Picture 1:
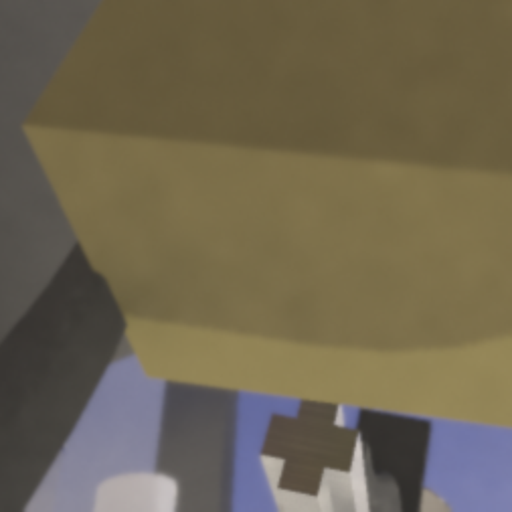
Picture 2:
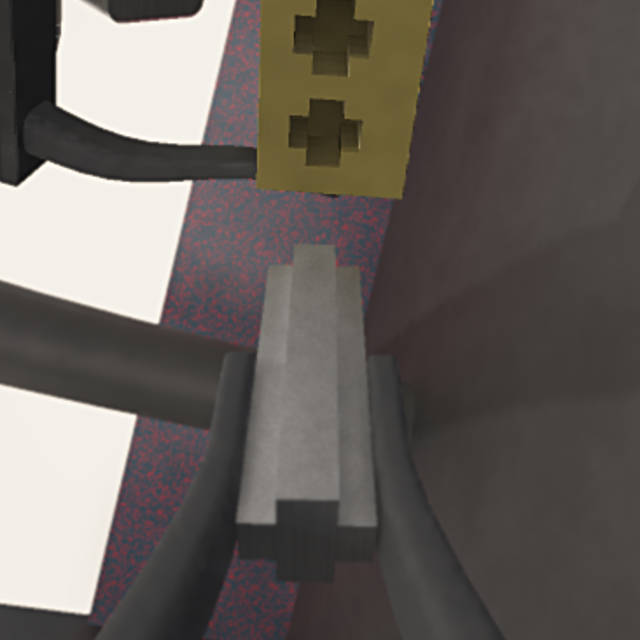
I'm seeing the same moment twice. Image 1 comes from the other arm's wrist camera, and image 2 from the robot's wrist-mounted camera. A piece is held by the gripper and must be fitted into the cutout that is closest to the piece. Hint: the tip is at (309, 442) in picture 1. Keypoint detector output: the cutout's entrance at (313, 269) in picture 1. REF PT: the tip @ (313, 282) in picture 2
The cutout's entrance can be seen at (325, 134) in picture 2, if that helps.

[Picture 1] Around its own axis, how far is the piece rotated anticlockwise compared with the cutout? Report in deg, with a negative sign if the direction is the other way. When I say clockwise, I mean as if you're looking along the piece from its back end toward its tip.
2.6

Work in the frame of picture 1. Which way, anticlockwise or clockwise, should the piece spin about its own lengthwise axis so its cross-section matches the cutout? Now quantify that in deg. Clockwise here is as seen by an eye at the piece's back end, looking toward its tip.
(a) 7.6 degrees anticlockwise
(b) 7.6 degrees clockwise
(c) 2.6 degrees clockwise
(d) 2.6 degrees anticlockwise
c

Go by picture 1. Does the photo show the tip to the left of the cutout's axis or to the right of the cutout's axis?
left

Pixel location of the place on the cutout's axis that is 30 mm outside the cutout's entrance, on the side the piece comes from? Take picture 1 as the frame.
(331, 380)

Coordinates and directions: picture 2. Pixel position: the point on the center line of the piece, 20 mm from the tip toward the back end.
(311, 363)

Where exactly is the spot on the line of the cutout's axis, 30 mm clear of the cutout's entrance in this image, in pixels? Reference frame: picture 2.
(324, 198)

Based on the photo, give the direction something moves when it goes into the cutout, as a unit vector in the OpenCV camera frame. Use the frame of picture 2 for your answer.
[0.01, -0.56, 0.83]

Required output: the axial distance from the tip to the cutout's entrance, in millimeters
50.6 mm

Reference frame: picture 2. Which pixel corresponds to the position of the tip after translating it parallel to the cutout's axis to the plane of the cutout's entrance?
(317, 153)

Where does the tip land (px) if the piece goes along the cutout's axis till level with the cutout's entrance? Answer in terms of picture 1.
(272, 275)
